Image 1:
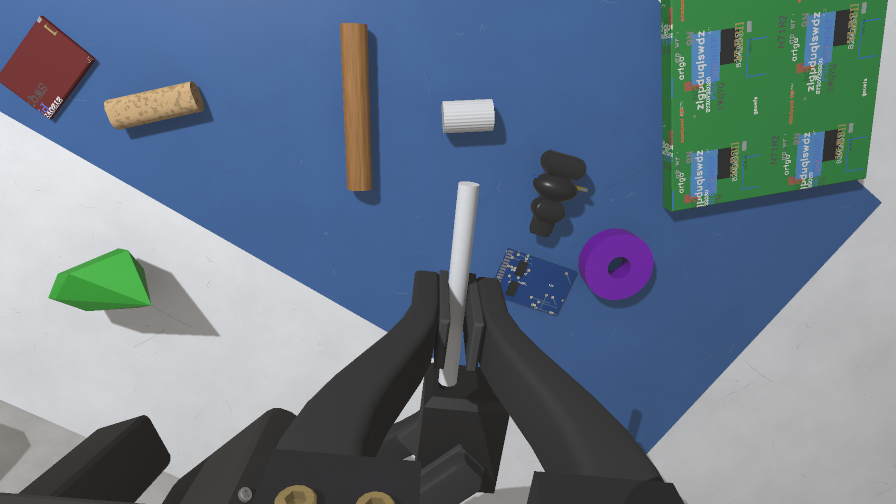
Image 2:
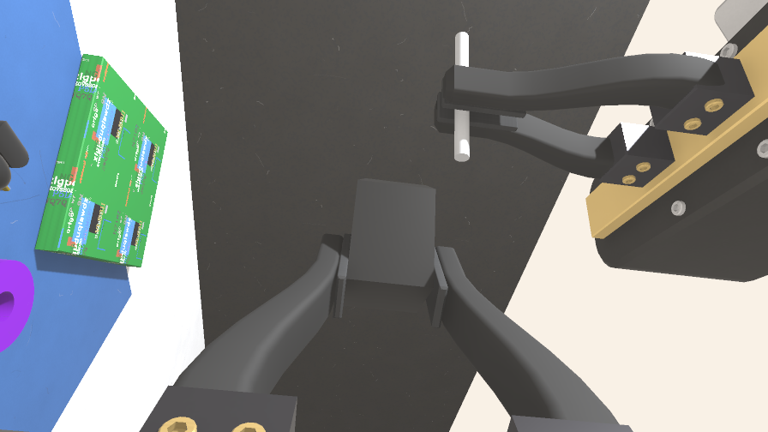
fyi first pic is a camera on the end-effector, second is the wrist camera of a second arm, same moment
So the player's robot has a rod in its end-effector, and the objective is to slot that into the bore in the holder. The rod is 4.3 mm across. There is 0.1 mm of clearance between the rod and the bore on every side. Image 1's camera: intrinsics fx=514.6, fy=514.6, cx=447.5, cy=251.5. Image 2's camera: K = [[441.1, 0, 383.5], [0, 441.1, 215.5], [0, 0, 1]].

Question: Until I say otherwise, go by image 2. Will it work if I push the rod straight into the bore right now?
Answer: No. Move the rod 16 mm to the left and 2 mm toward the viewer. Then slide it straight in.
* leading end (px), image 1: (447, 381)
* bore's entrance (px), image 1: (446, 385)
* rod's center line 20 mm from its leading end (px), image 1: (455, 305)
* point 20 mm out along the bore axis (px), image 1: (455, 321)
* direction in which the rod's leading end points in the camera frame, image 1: [-0.09, 0.93, 0.35]
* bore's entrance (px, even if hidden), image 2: (404, 190)
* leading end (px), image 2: (461, 157)
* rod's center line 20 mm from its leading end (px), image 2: (461, 102)
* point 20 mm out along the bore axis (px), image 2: (407, 132)
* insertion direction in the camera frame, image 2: [-0.07, 0.89, -0.46]
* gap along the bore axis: 12 mm
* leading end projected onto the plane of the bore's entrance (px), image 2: (462, 194)
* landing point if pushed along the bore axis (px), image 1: (441, 423)
